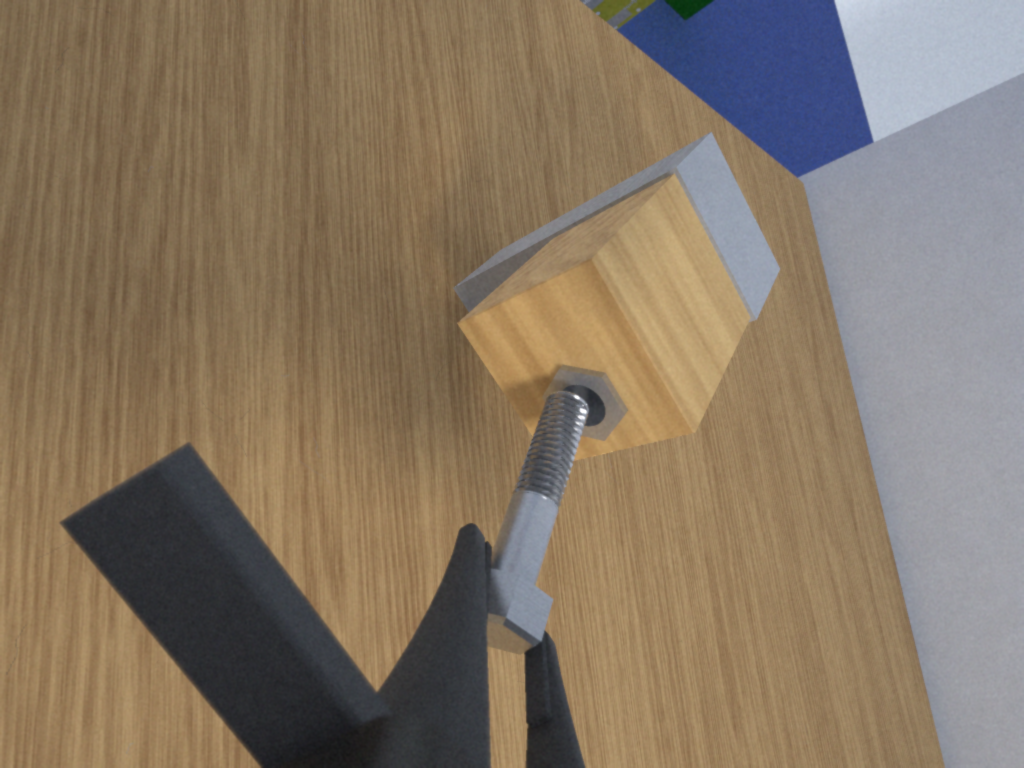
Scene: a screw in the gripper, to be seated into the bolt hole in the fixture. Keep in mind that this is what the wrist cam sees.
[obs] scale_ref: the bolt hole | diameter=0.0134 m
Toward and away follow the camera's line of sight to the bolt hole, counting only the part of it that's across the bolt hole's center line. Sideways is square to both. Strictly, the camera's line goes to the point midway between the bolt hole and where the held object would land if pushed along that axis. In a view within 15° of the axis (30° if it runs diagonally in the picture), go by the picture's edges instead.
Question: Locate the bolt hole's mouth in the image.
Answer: [582, 405]

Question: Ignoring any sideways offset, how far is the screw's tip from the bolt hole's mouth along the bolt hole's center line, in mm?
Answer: 3.1 mm

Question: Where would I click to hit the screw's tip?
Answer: [567, 404]

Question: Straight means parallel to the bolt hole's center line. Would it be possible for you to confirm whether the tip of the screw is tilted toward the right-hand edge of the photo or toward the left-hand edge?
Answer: It is tilted toward the left-hand edge.

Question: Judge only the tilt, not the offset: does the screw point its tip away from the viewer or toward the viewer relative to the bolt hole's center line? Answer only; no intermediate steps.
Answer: Toward

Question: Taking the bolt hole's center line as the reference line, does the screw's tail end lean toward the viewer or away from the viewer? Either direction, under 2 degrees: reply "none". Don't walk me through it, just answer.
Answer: Away

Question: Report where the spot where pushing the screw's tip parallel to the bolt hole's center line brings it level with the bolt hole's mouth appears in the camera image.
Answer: [572, 398]

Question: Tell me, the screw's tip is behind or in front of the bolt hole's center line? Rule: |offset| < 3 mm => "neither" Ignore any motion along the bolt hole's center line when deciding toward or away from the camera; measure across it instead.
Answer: neither

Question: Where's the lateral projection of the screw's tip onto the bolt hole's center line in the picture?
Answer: [577, 412]
